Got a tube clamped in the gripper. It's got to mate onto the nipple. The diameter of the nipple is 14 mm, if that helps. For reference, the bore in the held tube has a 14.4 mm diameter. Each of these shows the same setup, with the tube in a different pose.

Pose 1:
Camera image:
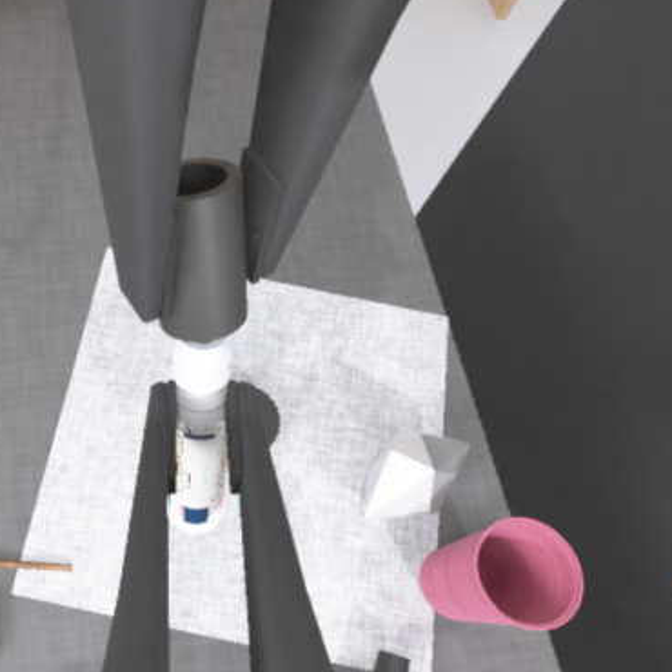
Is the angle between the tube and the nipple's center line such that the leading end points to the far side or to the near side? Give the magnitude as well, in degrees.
near side, 9 degrees

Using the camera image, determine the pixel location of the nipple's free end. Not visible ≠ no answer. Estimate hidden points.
(202,332)

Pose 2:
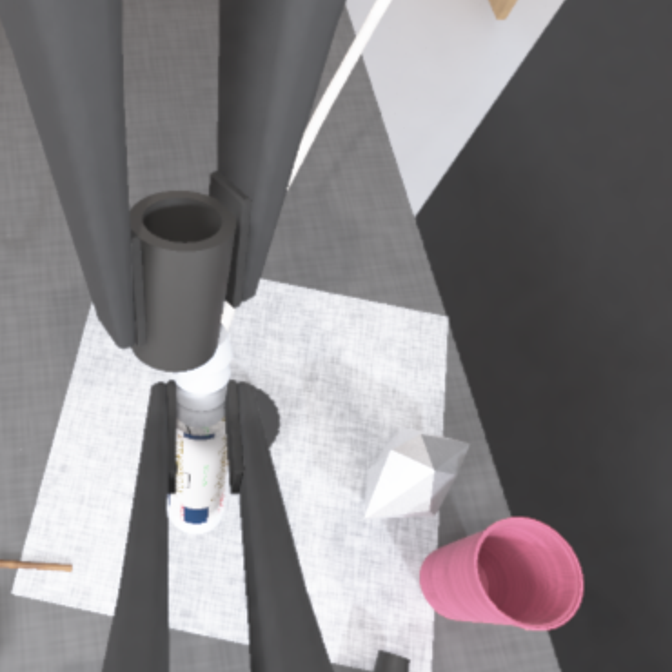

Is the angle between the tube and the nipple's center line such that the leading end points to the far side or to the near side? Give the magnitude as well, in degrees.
near side, 2 degrees

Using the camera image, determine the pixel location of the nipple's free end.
(202,332)

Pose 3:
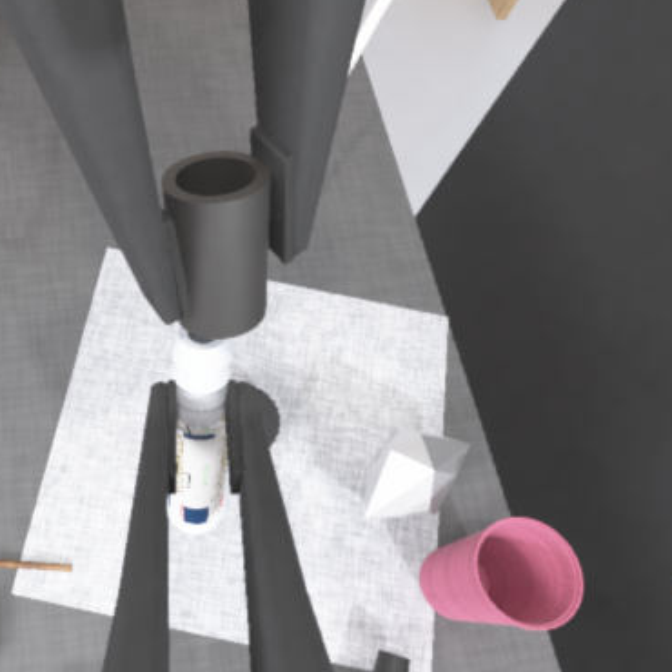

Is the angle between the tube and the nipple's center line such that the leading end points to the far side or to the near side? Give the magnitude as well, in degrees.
near side, 4 degrees

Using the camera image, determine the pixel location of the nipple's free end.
(202,332)

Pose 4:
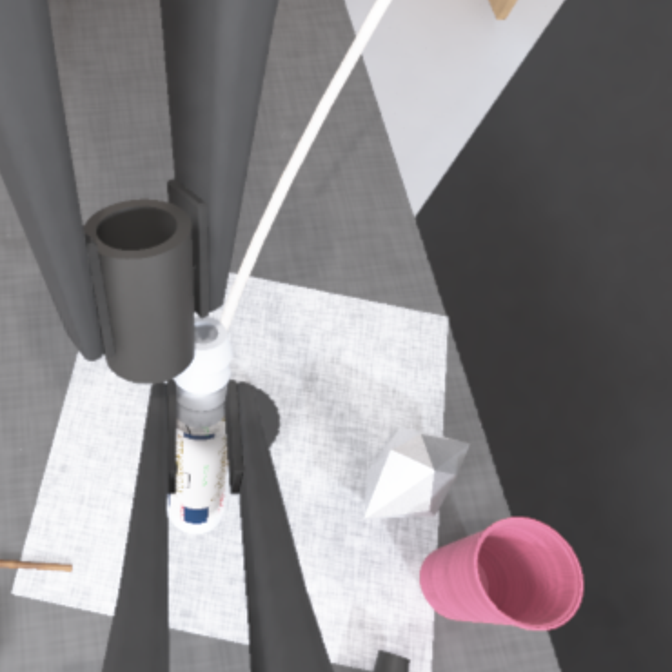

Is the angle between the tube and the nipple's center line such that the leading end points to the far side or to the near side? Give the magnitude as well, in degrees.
near side, 4 degrees

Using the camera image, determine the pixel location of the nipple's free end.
(202,332)

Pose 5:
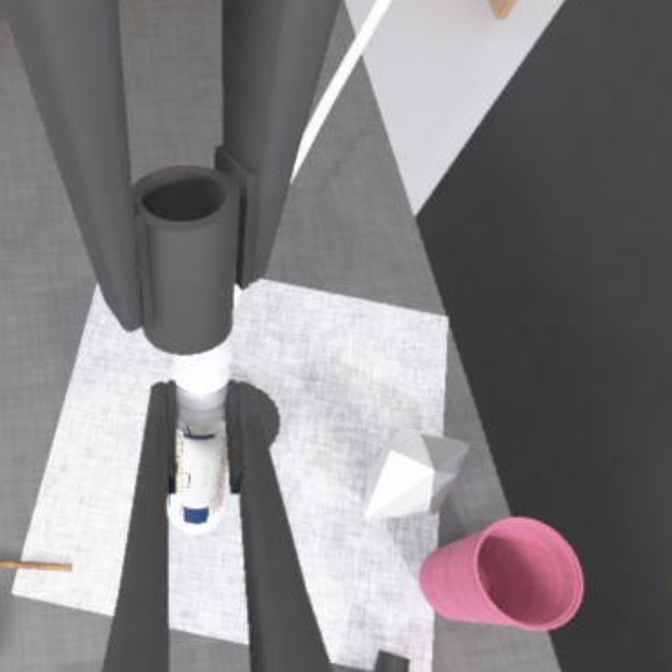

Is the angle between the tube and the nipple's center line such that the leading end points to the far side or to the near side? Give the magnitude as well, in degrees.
far side, 1 degree

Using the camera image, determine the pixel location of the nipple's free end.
(202,332)

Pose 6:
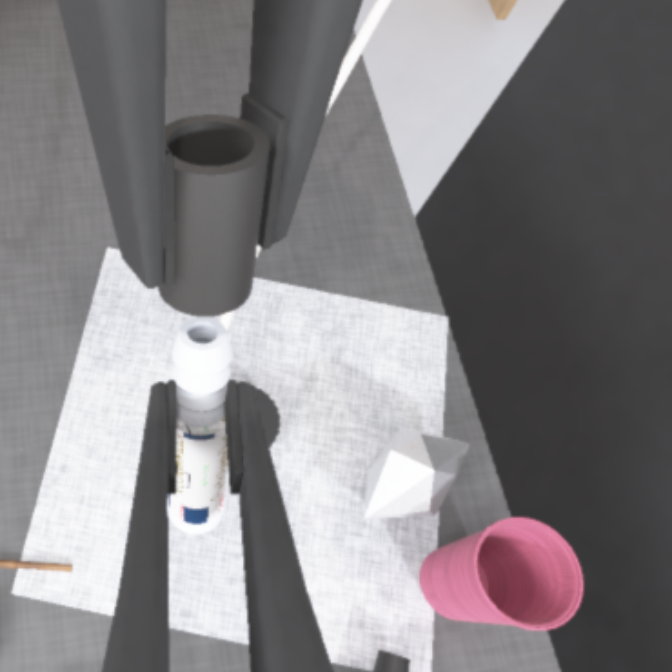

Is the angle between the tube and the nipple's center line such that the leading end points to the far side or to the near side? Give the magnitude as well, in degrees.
0 degrees

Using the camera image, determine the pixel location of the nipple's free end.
(202,332)

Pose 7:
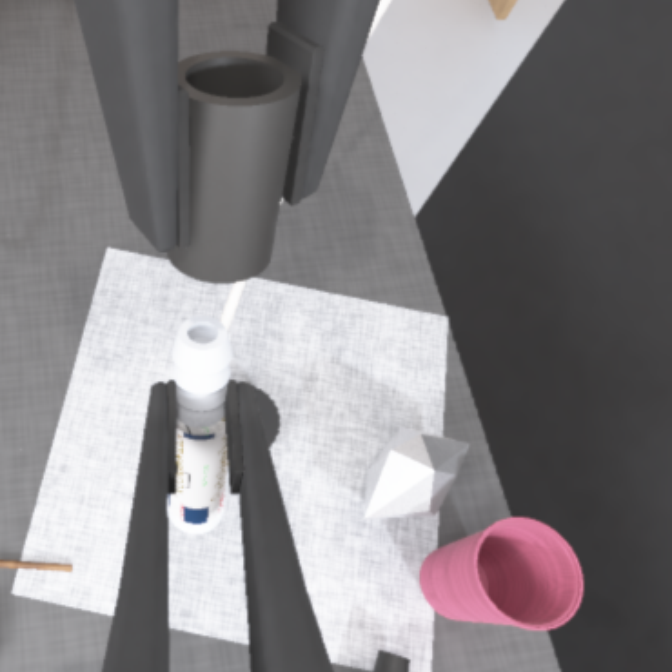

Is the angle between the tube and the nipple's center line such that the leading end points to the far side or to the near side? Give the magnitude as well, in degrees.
near side, 2 degrees

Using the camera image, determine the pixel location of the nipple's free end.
(202,332)
